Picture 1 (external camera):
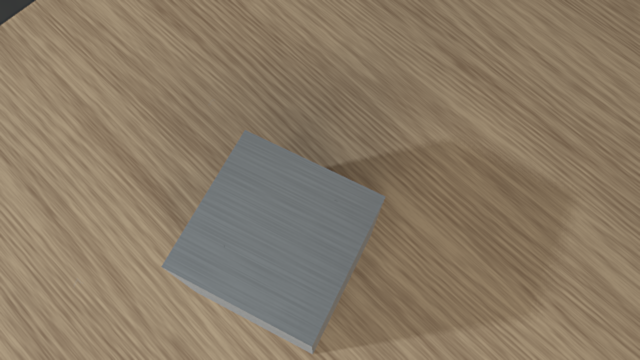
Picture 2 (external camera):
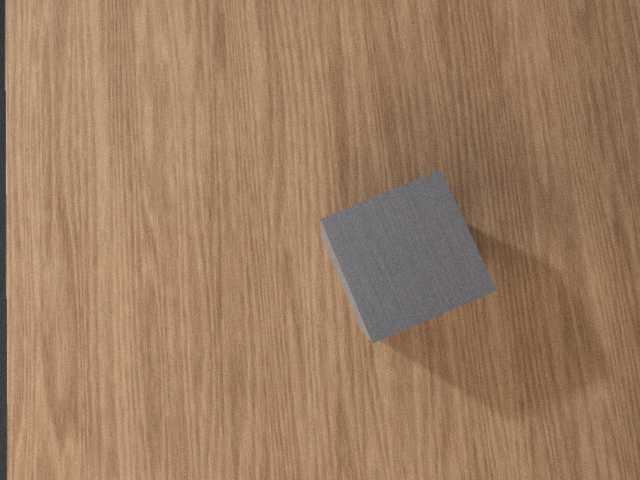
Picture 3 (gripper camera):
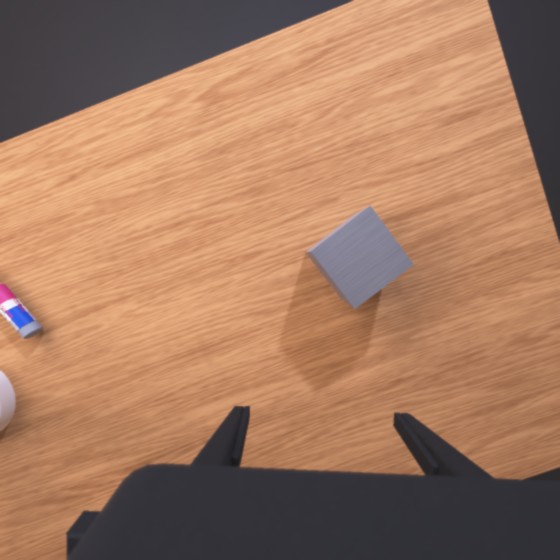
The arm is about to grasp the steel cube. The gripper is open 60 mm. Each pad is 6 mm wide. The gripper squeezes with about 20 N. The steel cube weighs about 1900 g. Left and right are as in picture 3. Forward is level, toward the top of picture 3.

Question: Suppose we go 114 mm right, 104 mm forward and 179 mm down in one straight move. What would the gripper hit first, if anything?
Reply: The steel cube
